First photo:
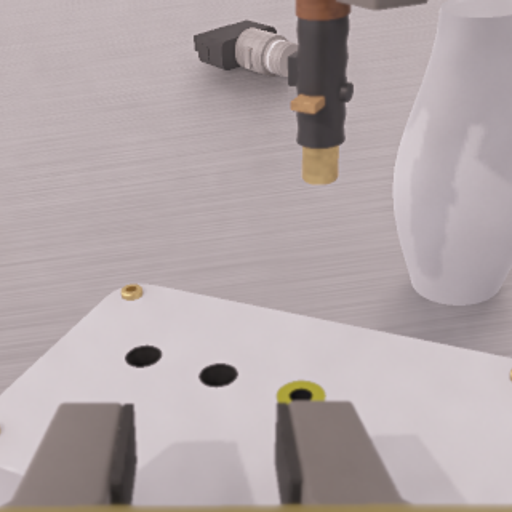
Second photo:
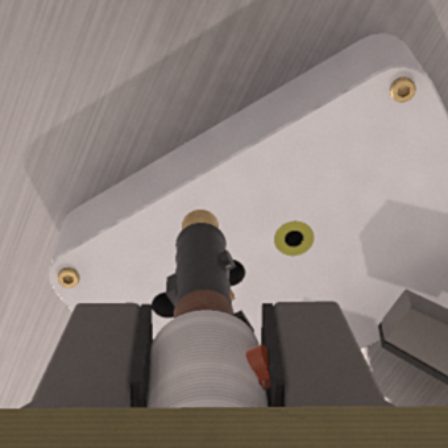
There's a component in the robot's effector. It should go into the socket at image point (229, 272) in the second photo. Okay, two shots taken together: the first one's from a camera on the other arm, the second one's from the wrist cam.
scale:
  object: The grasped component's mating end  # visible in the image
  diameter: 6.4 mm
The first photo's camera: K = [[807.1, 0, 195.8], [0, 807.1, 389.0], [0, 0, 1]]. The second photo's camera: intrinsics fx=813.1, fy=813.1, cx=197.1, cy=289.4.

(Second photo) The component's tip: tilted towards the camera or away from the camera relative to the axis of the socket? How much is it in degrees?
away, 1°
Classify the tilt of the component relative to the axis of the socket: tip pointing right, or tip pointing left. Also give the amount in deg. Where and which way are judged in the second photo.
left, 1°
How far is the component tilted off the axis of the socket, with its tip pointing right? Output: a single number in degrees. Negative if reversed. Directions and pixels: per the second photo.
-1
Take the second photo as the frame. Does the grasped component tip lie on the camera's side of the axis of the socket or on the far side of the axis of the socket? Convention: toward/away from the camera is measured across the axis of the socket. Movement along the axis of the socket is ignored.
camera's side
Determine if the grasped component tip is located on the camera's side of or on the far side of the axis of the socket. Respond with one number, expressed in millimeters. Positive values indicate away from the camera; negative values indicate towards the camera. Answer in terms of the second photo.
-28.0
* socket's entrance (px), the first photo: (218, 375)
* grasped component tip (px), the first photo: (319, 177)
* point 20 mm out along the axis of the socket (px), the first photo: (208, 281)
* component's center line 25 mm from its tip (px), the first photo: (322, 30)
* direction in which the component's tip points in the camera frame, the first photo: [0.08, 0.78, 0.63]
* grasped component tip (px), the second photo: (200, 225)
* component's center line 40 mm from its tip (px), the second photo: (205, 366)
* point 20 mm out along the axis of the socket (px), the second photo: (232, 326)
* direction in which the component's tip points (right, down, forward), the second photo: [-0.02, -0.54, 0.84]
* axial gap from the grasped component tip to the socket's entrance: 28.0 mm
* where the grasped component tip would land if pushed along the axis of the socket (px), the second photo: (199, 157)
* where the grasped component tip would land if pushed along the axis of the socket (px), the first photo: (321, 308)
